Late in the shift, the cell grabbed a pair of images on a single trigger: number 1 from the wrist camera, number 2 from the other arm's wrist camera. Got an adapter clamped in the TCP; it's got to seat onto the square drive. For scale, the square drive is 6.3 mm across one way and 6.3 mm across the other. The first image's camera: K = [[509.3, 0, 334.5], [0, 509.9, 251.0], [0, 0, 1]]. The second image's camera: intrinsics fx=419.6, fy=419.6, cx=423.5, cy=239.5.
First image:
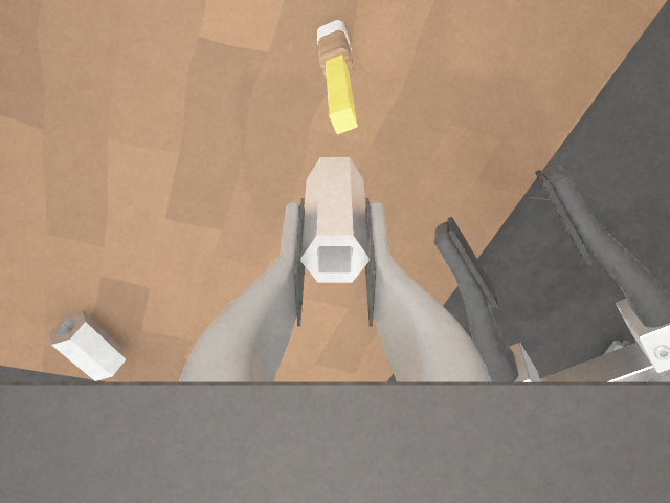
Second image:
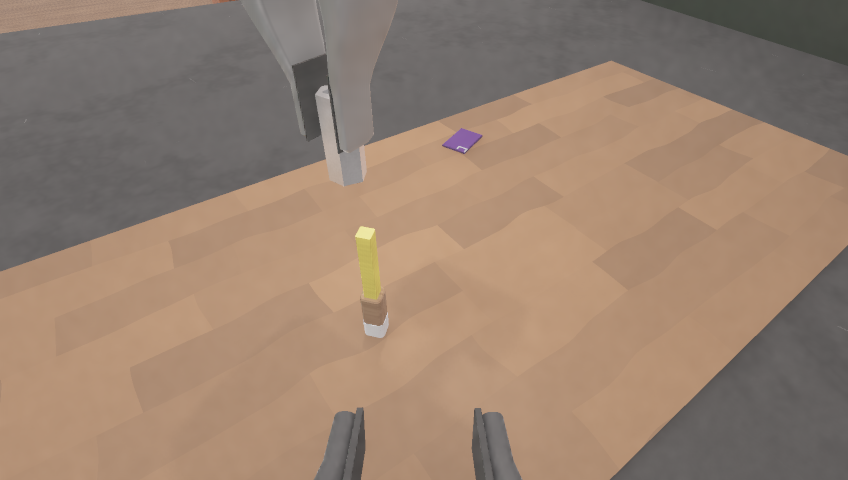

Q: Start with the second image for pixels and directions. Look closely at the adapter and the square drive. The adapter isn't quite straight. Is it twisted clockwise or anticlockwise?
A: clockwise
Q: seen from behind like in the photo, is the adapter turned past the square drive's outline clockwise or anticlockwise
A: clockwise
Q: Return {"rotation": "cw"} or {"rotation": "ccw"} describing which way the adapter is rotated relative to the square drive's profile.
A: {"rotation": "cw"}
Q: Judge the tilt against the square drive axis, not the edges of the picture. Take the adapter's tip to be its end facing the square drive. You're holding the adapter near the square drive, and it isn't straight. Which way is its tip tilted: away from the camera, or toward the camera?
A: toward
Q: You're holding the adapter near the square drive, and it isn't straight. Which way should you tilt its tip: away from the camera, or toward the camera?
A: away
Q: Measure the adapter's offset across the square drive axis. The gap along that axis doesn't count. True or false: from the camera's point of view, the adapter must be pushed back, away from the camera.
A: False
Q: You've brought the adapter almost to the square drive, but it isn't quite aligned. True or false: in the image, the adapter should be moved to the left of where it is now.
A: False
